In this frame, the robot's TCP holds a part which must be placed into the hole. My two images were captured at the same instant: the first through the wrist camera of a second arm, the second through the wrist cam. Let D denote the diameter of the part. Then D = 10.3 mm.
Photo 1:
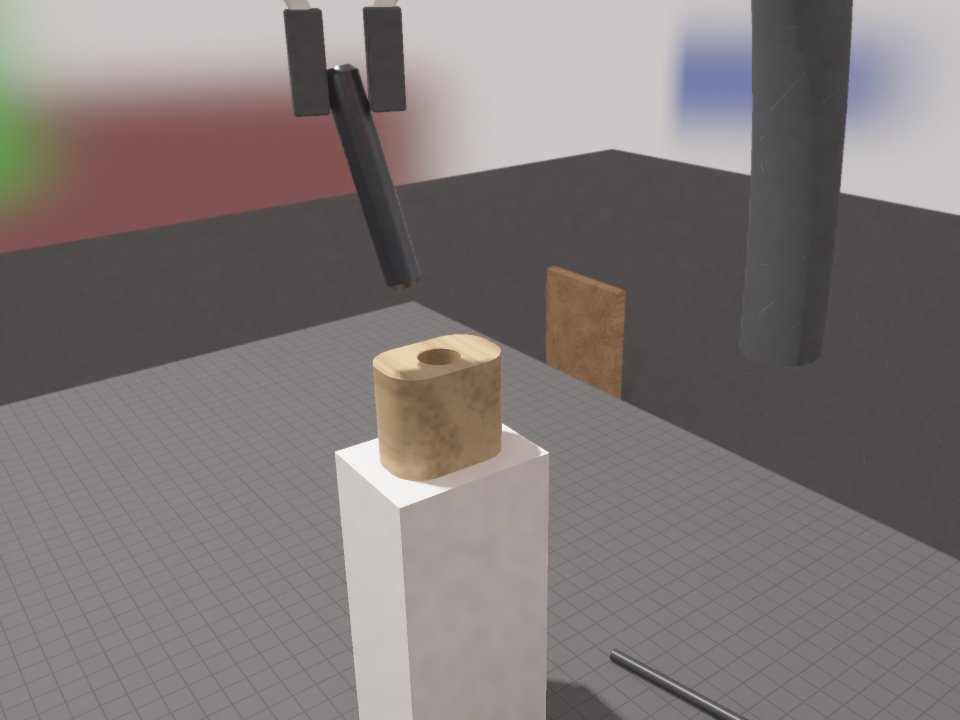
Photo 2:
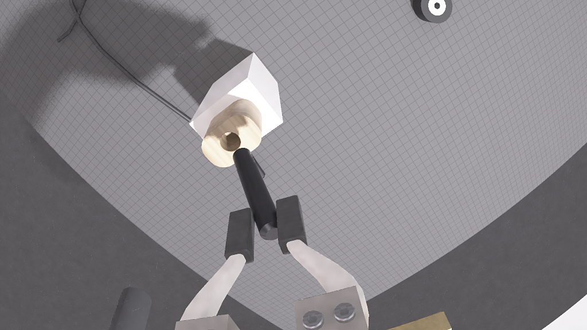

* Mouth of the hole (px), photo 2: (230, 142)
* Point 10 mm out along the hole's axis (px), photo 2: (228, 149)
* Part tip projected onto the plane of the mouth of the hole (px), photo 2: (243, 137)
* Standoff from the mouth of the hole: 2.26 cm
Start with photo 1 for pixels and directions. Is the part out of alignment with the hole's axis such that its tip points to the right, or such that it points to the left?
Right
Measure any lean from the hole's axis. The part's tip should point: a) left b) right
a
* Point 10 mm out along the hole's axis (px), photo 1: (438, 324)
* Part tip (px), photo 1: (405, 286)
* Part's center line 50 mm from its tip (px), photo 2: (266, 215)
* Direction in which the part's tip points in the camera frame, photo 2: [-0.33, -0.54, 0.78]
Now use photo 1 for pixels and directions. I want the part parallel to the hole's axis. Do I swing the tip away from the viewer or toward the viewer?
Away
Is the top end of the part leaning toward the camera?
No
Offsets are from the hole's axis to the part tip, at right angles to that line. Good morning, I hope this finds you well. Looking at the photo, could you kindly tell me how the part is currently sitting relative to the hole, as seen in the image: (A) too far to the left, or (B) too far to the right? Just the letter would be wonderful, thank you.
A
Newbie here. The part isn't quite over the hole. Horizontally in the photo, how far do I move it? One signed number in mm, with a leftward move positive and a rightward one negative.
-8.7 mm
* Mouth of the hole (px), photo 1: (439, 356)
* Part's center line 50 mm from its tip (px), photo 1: (350, 108)
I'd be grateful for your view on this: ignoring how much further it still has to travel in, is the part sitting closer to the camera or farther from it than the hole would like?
closer
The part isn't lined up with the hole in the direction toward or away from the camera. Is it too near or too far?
Too near
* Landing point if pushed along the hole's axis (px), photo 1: (409, 360)
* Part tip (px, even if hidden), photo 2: (241, 154)
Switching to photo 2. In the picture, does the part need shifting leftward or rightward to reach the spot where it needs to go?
It needs shifting leftward.
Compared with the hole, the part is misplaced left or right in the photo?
Right
